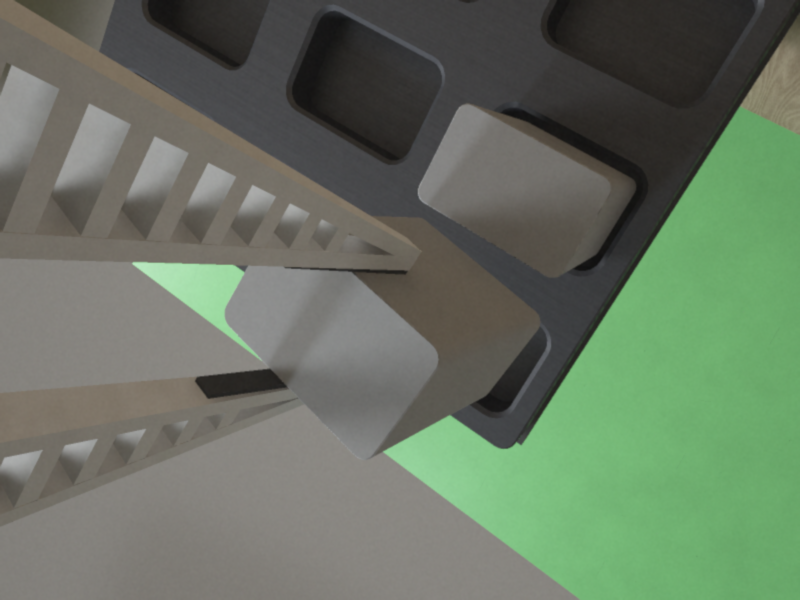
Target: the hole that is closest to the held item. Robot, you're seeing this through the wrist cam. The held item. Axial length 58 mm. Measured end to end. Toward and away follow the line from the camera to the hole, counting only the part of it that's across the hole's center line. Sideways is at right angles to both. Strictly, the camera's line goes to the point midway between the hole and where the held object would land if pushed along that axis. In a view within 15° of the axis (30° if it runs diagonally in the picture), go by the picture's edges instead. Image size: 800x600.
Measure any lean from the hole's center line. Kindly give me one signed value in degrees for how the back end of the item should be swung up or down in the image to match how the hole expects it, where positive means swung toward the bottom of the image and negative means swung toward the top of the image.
+5°
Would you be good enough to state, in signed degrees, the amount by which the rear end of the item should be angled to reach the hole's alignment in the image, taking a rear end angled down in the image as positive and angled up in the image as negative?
+5°
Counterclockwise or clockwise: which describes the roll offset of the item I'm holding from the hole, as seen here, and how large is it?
Clockwise, 6°.
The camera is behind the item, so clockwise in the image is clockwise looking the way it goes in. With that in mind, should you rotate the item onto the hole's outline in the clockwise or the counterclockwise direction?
Rotate it in the counterclockwise direction.
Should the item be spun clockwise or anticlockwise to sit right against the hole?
anticlockwise
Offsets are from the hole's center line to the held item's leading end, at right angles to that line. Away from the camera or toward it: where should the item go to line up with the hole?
Away from it
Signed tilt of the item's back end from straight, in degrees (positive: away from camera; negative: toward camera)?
+3°
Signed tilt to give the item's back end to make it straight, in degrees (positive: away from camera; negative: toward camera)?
-3°
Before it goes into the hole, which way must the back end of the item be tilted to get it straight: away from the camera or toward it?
The back end must be tilted 3° toward the camera.
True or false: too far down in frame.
False
